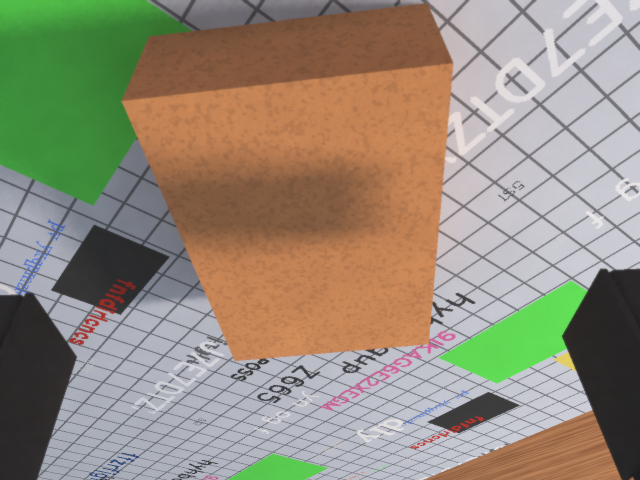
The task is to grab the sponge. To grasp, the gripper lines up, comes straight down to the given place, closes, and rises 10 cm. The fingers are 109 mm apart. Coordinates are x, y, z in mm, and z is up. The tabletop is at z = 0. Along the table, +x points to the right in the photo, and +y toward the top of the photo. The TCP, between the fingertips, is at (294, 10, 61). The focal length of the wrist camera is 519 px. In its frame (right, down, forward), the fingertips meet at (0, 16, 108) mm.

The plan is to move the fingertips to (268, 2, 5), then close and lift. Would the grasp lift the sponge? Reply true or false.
false

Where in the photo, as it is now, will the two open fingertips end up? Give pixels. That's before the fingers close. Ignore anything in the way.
(40, 184) and (411, 169)

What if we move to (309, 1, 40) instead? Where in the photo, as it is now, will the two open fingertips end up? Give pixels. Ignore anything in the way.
(161, 273) and (595, 255)

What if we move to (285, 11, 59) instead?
(21, 316) and (536, 294)

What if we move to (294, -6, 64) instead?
(81, 373) and (558, 353)

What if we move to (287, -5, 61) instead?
(52, 365) and (526, 345)

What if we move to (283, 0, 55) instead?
(37, 326) and (509, 306)

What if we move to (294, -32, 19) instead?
(146, 288) and (482, 274)
